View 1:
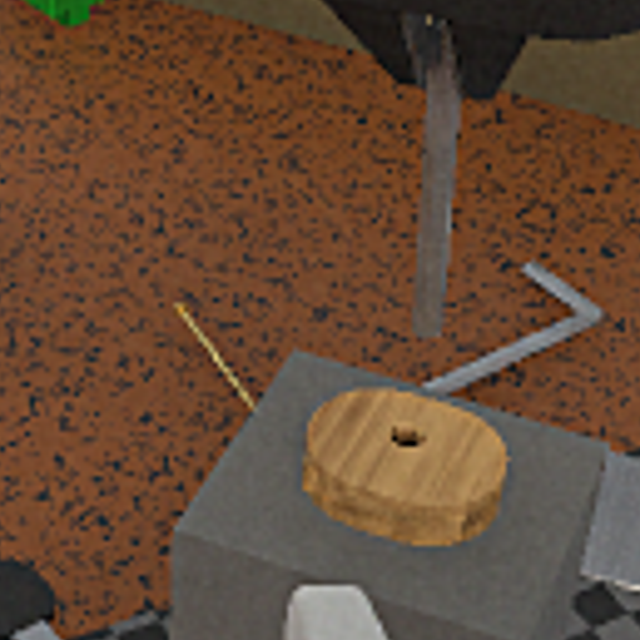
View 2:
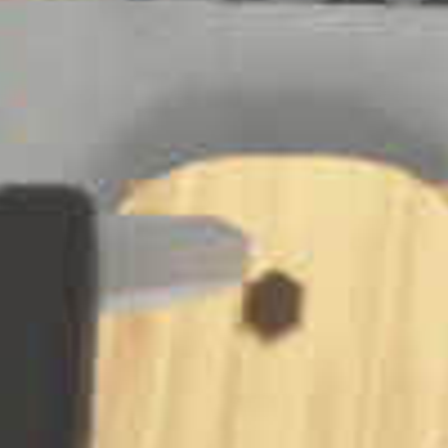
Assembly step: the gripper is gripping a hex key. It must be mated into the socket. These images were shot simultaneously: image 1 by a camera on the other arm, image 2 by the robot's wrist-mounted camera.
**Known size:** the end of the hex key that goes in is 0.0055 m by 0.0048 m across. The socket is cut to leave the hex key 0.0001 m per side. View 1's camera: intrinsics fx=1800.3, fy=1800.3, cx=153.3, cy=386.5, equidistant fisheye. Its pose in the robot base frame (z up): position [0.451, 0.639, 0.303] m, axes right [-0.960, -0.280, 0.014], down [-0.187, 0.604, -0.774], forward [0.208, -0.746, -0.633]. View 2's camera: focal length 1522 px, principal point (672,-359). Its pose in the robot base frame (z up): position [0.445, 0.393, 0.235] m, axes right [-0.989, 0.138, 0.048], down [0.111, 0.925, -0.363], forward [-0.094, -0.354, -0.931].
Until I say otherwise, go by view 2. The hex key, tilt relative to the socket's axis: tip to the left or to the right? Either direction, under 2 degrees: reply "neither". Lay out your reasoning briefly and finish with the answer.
Tip at (218,257)
20 mm back along its center line: (124,263)
If it were straight, that would be at (140,261)
The difference has a component of 15.9 px to the left
At about 17.11 px/mm, that's 15.9 / 17.11 = 0.9 mm
Its rear end leans asin(0.9 / 20) = 3° that way, so its tip points to the right
Answer: Right
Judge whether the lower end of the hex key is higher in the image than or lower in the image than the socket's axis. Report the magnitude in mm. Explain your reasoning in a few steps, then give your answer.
Tip at (218,257), socket at (269,303)
Gap along the axis ≈ 20.8 mm
Pushed straight in, it lands at (274,254)
Its miss has a component of 49.7 px toward the top of the picture
Scale that way ≈ 12.98 px/mm
Offset = 49.7 / 12.98 = 3.8 mm
Answer: Higher, 3.8 mm
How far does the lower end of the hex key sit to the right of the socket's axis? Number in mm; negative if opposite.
0.0
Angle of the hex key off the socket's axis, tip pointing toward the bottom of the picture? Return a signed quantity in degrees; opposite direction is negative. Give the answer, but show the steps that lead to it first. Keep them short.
Tip at (218,257)
20 mm back along its center line: (124,263)
If it were straight, that would be at (140,261)
The difference has a component of 1.5 px toward the bottom of the picture
At about 18.33 px/mm, that's 1.5 / 18.33 = 0.1 mm
Its rear end leans asin(0.1 / 20) = 0° that way
Answer: 0
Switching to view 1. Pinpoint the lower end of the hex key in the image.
(426,331)
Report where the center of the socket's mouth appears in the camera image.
(407,435)
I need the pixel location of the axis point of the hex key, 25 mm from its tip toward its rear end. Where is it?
(435,209)
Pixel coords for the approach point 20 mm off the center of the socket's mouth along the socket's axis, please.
(419,347)
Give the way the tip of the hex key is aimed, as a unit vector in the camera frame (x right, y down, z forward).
[0.03, 0.78, 0.62]
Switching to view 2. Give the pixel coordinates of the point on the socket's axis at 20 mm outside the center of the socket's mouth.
(214,315)
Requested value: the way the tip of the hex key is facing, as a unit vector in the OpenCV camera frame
[0.00, 0.36, 0.93]
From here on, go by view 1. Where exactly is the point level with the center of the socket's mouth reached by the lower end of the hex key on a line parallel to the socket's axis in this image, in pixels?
(414,423)
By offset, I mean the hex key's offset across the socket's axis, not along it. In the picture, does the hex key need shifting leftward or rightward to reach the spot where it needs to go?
It needs shifting leftward.
